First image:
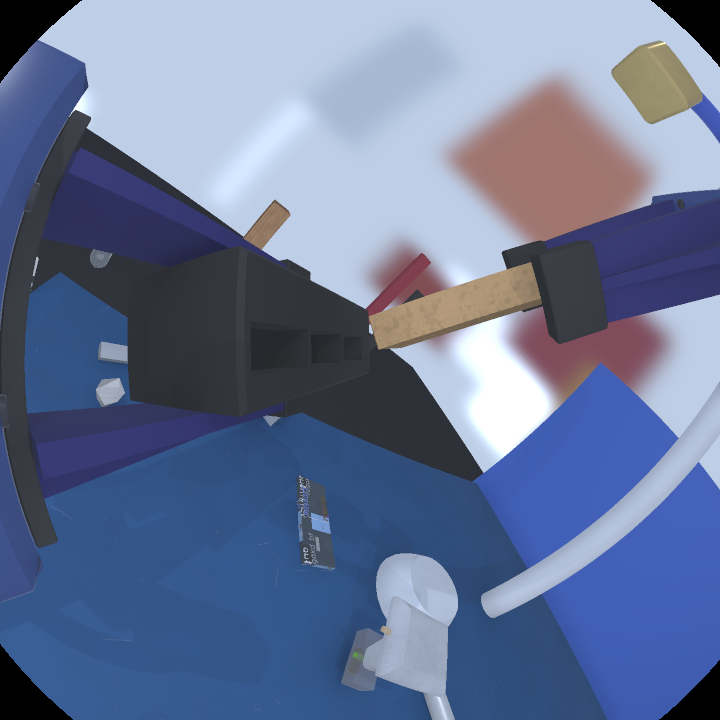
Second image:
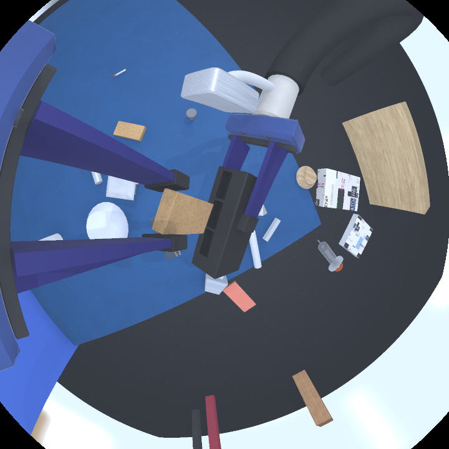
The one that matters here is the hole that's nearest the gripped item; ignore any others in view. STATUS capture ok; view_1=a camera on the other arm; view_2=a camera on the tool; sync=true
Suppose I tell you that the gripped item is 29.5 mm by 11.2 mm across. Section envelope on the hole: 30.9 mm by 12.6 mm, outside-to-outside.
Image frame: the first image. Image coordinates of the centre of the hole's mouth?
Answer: (328, 348)
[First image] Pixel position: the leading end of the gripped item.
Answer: (386, 334)
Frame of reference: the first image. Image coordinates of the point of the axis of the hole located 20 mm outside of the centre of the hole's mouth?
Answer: (379, 347)
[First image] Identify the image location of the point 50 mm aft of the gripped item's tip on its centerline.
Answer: (517, 292)
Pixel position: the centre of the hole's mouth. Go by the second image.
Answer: (214, 214)
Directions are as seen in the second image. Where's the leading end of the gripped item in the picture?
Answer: (203, 217)
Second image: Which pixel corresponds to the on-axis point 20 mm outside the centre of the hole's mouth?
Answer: (202, 213)
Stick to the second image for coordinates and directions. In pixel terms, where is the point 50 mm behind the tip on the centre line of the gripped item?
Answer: (175, 212)
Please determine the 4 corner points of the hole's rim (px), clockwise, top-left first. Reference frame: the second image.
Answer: (214, 199), (223, 202), (215, 230), (206, 226)
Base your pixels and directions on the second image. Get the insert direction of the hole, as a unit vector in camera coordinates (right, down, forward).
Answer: [0.56, 0.00, 0.83]
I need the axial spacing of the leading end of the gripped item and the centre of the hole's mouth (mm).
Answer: 22 mm
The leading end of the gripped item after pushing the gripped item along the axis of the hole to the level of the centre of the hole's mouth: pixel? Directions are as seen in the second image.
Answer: (217, 217)
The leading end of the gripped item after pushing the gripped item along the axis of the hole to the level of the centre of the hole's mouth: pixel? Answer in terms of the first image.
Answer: (329, 336)
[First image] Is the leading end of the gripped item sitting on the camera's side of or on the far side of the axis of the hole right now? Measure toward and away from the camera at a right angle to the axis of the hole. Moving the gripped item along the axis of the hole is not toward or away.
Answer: Far side
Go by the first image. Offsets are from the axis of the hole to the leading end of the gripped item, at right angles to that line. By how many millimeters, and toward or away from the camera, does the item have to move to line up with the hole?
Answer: 2 mm toward the camera.
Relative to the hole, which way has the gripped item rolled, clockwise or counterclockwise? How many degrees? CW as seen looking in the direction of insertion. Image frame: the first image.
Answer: Counterclockwise, 0.1 deg
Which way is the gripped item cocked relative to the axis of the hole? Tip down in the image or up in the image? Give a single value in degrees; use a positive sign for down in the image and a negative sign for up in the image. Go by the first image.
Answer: 16.4
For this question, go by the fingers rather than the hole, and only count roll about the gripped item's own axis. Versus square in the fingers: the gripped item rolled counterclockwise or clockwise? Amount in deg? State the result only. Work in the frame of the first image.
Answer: Clockwise, 19.8 deg
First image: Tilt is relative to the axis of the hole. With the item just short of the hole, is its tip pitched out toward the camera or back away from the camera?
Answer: Back away from the camera
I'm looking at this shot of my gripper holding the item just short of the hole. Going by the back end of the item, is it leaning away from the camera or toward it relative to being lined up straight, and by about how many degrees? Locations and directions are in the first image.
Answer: Toward the camera, 6.6°
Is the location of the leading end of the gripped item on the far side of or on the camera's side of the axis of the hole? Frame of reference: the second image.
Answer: Camera's side
